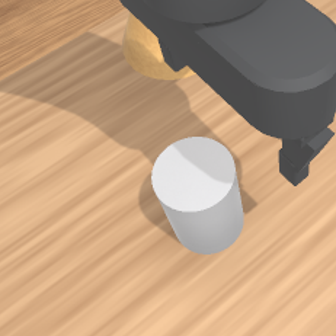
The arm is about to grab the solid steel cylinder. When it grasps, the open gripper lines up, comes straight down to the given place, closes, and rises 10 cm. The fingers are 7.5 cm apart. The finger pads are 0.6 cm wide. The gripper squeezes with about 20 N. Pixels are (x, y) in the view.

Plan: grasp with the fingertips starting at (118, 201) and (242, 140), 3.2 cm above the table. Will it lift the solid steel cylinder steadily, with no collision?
No.
